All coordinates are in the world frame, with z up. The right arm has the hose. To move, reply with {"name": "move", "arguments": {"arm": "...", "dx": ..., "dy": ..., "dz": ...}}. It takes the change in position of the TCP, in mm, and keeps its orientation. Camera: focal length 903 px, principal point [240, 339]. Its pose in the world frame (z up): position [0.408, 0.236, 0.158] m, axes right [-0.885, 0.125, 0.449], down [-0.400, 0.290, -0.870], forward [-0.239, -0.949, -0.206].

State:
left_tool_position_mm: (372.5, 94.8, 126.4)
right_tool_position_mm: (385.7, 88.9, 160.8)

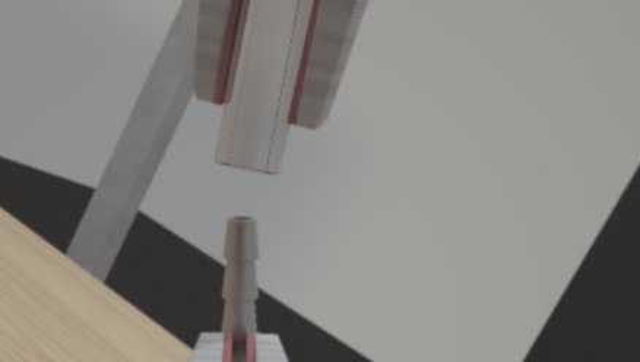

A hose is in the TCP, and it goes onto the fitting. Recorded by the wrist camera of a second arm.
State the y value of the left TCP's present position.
94.8 mm
